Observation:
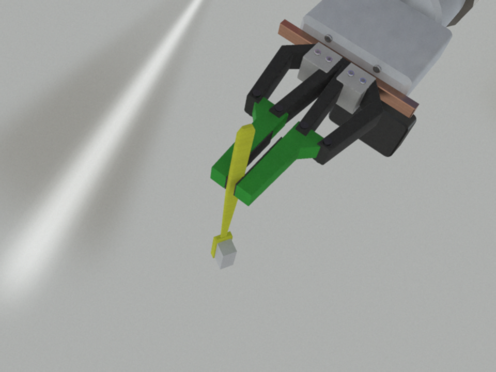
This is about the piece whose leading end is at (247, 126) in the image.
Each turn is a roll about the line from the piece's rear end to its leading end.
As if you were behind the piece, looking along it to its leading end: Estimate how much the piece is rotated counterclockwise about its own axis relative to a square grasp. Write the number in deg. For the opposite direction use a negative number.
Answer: +28
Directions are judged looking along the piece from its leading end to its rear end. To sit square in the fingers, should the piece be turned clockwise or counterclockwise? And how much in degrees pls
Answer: 28° counterclockwise
